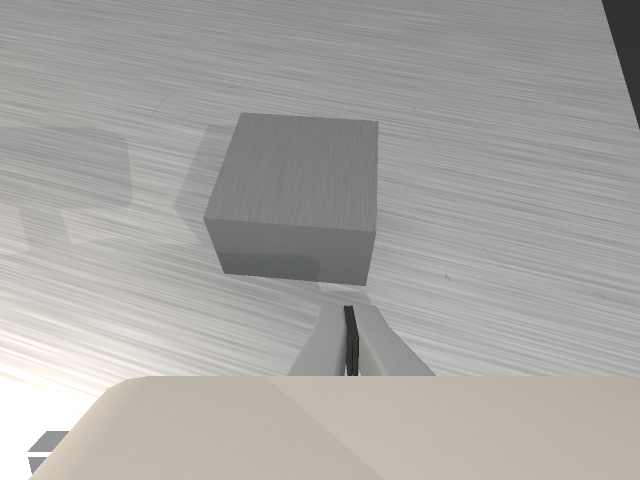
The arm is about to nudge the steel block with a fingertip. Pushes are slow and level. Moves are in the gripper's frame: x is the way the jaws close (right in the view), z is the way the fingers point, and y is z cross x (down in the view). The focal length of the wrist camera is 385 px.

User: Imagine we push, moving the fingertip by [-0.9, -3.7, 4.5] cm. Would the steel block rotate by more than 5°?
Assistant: Yes.
